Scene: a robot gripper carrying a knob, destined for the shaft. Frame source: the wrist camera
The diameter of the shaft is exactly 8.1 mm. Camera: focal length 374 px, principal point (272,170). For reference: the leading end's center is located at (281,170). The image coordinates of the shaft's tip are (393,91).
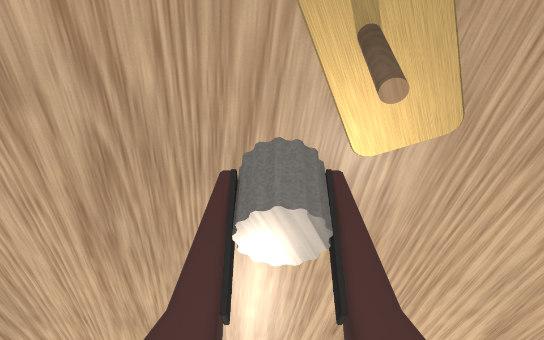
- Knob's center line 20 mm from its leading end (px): (282,238)
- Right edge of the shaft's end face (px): (409,87)
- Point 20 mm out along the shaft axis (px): (414,138)
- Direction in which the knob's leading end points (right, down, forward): [0.01, -0.69, 0.72]
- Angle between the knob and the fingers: 10 deg
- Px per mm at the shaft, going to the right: 4.0
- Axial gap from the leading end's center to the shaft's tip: 20.8 mm
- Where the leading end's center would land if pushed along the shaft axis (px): (280,119)
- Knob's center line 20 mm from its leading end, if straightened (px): (283,238)

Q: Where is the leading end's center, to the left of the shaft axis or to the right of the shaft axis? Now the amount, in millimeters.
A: Left, 31.3 mm

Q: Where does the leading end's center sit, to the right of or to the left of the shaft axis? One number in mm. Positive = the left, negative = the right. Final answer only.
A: 31.3

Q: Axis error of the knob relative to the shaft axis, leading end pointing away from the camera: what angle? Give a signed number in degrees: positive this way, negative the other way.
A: 0

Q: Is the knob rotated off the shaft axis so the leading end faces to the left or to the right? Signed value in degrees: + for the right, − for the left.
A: 1
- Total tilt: 1 deg
